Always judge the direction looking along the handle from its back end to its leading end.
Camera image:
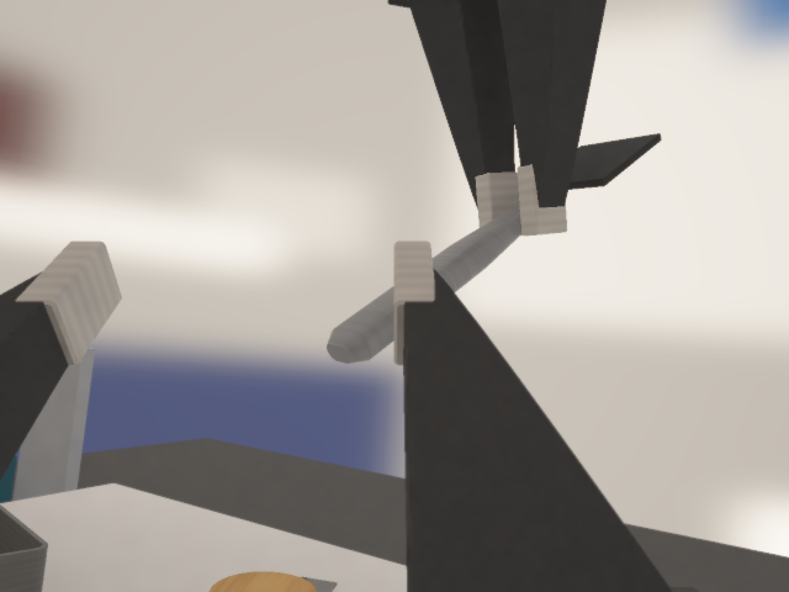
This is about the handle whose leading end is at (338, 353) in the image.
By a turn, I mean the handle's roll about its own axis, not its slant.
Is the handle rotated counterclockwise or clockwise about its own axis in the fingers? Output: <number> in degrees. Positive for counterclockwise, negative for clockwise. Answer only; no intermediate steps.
+4
